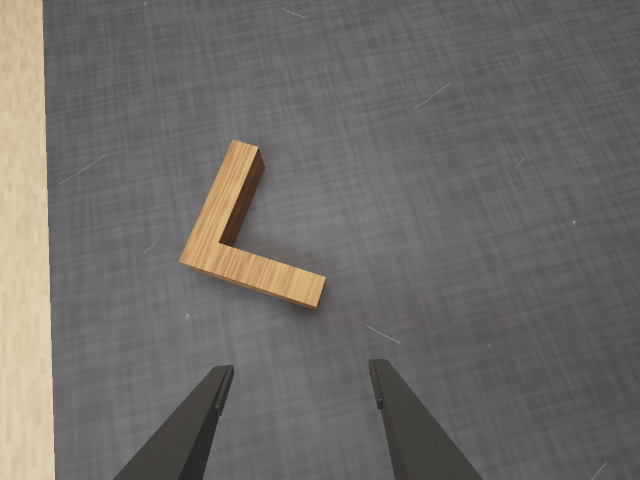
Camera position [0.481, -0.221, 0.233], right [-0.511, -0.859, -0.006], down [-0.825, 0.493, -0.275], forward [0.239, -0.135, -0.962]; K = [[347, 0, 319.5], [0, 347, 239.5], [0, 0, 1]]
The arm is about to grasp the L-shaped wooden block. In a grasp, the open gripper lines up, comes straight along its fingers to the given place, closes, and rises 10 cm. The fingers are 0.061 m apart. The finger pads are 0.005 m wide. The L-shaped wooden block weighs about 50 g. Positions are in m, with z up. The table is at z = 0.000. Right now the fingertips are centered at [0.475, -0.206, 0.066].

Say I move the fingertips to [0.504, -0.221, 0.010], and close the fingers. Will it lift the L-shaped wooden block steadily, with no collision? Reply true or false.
false

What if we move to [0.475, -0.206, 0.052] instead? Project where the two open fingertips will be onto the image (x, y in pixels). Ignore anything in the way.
[241, 366] and [364, 361]

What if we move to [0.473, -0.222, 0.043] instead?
[273, 352] and [390, 348]
